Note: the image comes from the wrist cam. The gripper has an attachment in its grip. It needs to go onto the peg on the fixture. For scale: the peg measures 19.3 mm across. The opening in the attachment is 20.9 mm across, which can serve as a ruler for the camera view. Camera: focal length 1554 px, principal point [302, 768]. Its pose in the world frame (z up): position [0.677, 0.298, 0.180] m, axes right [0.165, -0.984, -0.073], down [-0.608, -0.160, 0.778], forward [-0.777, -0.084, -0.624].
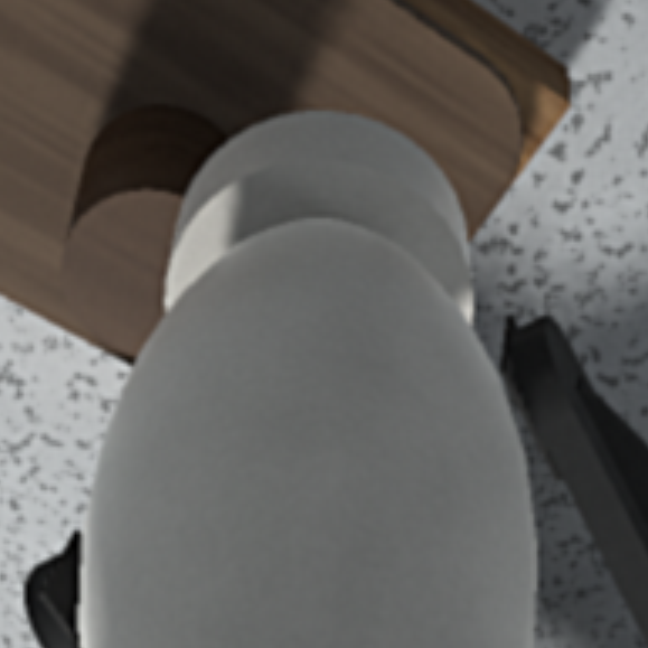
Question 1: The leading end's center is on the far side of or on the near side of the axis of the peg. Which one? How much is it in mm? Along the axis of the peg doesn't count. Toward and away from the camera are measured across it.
5.7 mm to the near side
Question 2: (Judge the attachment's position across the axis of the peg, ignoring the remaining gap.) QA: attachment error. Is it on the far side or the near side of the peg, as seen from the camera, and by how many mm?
Near side, 5.7 mm
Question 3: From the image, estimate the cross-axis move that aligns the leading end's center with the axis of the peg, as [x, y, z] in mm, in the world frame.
[-6.9, 16.9, 1.8]
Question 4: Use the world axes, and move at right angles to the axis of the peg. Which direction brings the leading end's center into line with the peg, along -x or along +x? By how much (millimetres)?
6.9 mm -x
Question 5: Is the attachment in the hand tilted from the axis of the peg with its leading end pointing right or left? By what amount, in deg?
1.5 deg right
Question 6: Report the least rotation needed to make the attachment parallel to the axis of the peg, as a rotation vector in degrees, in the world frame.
[1, 0, 0]
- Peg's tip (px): [152, 278]
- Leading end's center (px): [320, 257]
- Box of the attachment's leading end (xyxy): [176, 110, 467, 385]
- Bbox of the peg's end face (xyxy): [61, 190, 242, 359]
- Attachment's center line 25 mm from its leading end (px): [316, 384]
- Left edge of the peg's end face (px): [61, 270]
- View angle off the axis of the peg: 27.6 deg
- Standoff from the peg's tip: 3.3 mm
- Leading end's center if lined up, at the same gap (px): [150, 293]
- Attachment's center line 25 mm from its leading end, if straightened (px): [323, 385]
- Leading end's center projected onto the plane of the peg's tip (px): [320, 242]
